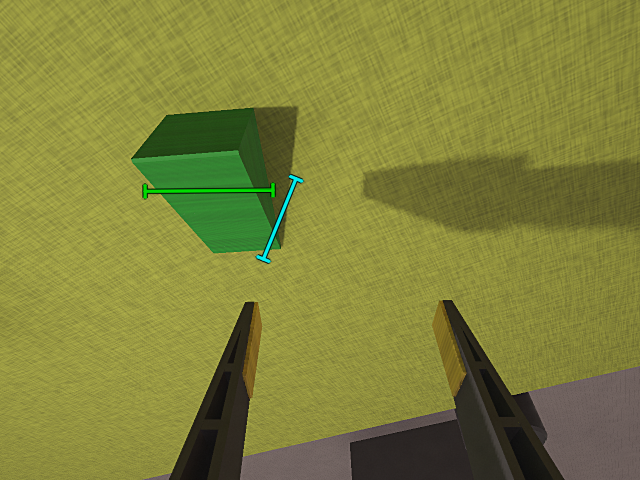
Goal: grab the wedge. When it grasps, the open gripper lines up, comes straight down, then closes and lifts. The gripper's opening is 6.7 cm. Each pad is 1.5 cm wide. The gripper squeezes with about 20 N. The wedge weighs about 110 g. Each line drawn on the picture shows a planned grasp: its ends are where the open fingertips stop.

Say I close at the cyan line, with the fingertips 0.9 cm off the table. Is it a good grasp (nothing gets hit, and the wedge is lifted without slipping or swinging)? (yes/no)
no

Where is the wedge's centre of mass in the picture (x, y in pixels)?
(219, 183)
